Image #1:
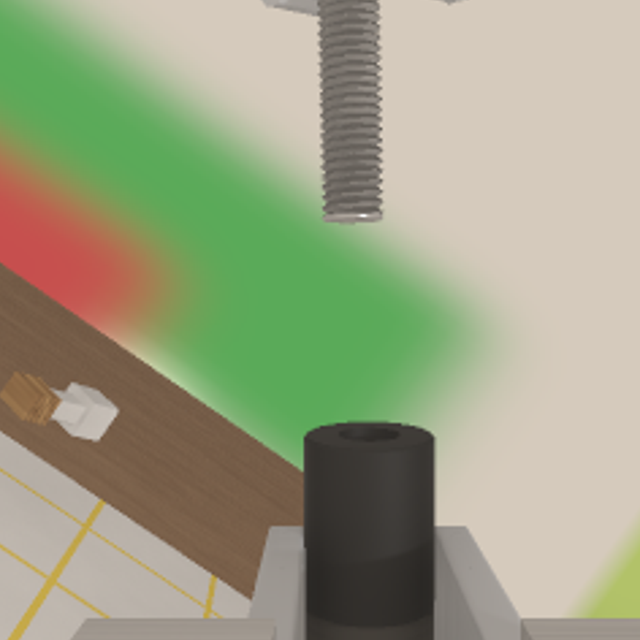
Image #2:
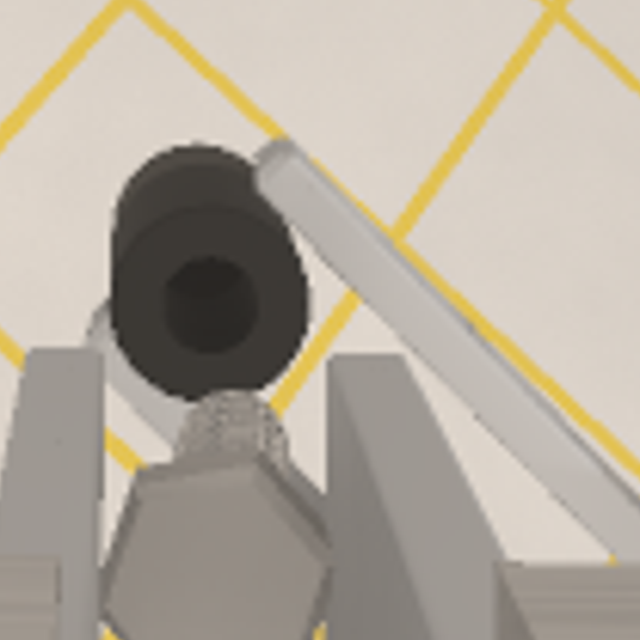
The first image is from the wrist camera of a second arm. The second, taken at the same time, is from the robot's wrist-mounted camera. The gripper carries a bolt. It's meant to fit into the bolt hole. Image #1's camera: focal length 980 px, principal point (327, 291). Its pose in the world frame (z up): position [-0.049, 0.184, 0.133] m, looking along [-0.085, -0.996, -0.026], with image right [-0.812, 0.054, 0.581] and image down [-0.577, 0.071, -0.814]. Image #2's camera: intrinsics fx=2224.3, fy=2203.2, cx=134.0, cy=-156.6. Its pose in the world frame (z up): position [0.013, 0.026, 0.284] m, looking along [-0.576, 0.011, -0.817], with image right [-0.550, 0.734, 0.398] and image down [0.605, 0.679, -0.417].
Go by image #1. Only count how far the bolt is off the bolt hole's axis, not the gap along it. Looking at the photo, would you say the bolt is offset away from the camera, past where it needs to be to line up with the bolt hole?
No

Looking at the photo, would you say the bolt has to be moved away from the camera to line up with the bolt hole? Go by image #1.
Yes

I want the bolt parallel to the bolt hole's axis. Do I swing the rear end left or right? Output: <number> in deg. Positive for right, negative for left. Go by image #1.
+1.0

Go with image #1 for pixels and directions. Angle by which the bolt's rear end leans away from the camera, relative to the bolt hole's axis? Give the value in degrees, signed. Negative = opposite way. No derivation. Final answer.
+5.3

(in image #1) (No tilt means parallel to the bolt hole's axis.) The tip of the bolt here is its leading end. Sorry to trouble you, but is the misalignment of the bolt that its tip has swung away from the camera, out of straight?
No

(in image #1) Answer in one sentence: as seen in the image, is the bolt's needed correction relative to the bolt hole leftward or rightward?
Its needed correction is rightward.

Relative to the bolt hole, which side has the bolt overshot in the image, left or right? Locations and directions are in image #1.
Left
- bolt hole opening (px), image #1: (369, 434)
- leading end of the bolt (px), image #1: (352, 220)
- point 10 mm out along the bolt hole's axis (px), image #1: (369, 357)
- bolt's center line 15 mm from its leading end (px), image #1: (350, 100)
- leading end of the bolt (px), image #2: (233, 443)
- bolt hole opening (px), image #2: (210, 305)
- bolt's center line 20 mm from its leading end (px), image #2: (223, 516)
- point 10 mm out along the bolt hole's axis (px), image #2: (214, 333)
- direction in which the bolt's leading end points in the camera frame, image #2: [0.07, 0.04, 1.00]
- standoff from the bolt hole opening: 27.7 mm
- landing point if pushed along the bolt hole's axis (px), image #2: (218, 350)
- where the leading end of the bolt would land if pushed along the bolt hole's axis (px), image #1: (353, 439)

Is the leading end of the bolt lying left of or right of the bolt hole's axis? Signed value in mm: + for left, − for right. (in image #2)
-0.7
